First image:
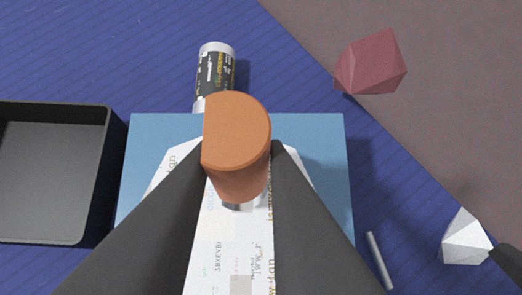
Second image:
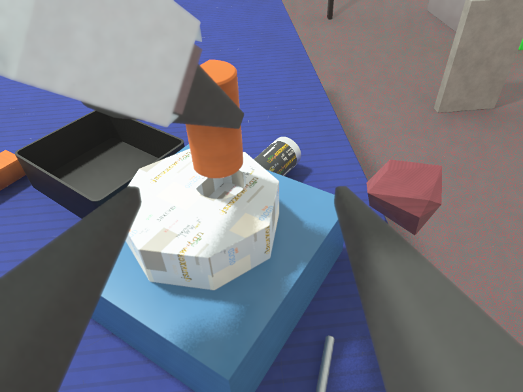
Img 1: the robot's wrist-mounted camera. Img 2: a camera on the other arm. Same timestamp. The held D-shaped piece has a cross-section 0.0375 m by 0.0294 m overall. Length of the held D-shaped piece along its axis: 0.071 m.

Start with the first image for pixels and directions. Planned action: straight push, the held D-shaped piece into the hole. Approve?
Yes. It's lined up and straight, so slide it straight in.
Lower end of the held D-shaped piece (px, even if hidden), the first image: (237, 174)
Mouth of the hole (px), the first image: (239, 181)
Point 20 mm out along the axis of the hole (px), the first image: (237, 173)
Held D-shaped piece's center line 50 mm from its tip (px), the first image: (231, 145)
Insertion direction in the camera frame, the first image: [0.00, 0.35, 0.94]
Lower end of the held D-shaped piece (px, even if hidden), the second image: (218, 163)
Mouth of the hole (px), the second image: (220, 181)
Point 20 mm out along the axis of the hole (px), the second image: (218, 160)
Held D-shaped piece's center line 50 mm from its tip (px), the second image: (210, 102)
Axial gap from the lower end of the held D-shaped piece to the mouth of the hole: 1.8 cm
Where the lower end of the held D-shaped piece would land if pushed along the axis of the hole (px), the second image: (220, 181)
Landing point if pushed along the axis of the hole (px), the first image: (239, 181)
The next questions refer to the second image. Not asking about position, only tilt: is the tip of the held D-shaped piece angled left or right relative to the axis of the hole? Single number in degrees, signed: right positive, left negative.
0
